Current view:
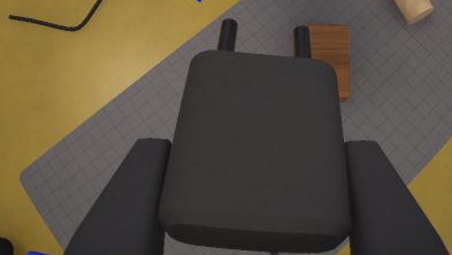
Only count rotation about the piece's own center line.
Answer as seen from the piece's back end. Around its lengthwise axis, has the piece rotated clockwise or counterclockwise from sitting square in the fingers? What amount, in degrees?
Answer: clockwise, 4 degrees

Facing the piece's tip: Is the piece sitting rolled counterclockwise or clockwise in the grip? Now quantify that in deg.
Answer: counterclockwise, 4 degrees

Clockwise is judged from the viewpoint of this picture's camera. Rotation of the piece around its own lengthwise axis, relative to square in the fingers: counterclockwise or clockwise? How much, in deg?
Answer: clockwise, 4 degrees

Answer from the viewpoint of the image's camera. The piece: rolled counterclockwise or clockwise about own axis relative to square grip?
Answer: clockwise
